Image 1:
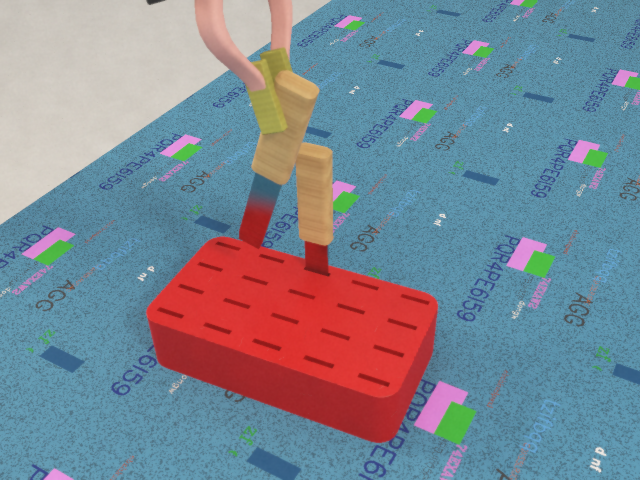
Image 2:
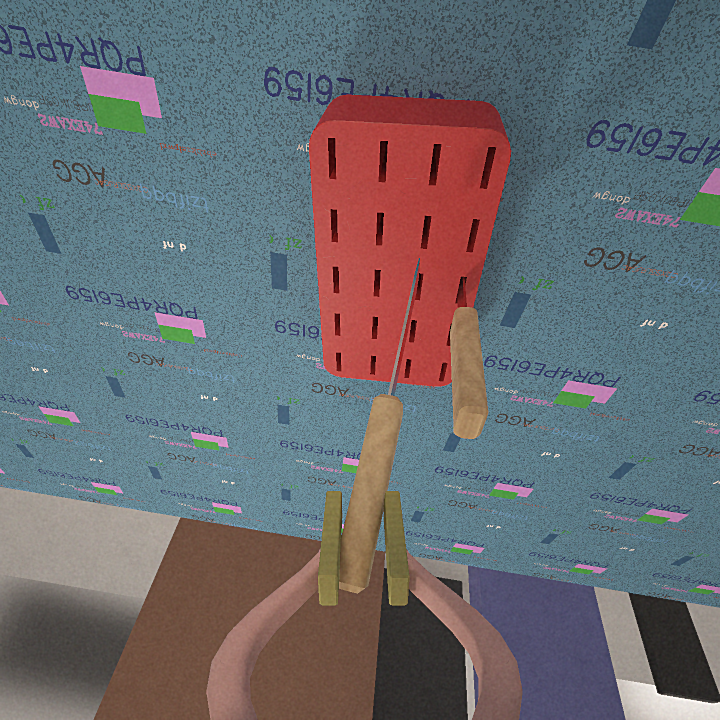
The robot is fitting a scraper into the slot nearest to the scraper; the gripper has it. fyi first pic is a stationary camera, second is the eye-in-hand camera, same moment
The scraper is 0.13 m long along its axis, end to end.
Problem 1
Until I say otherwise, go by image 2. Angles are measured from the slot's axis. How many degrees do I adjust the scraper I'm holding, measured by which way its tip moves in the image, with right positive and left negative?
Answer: -8°
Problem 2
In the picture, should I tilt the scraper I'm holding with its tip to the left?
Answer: Yes
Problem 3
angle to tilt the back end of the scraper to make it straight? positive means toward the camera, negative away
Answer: +20°
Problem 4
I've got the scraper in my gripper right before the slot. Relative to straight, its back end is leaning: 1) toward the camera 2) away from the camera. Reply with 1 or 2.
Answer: 2
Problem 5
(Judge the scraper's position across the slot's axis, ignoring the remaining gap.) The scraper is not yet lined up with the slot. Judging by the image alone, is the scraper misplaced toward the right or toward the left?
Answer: Toward the left
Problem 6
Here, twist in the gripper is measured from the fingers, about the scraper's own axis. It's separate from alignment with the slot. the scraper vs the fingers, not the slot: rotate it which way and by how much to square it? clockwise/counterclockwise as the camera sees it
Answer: clockwise, 5°
